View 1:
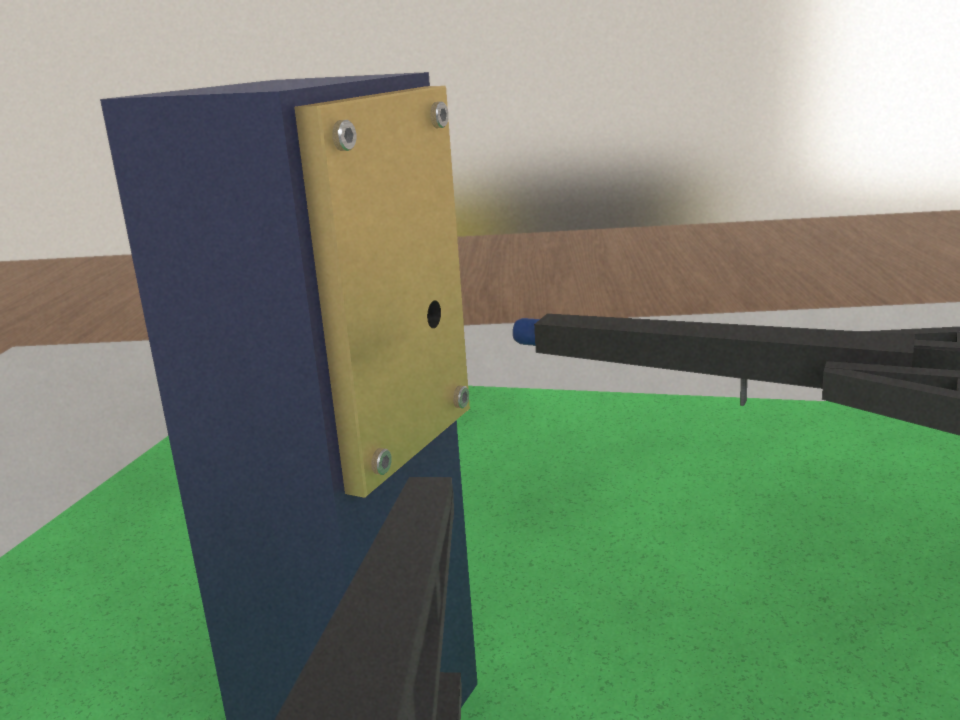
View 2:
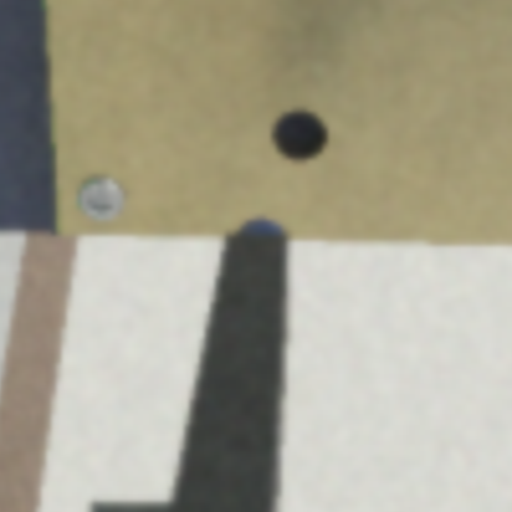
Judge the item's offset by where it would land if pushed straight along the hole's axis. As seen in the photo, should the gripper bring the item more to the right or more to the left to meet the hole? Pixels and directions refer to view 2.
It should bring it more to the right.
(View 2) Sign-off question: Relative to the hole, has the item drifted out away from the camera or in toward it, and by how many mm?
Out away from the camera, 3.6 mm
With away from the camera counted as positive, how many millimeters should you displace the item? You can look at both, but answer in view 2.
-3.6 mm
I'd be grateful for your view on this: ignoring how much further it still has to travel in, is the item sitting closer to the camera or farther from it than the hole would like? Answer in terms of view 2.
farther
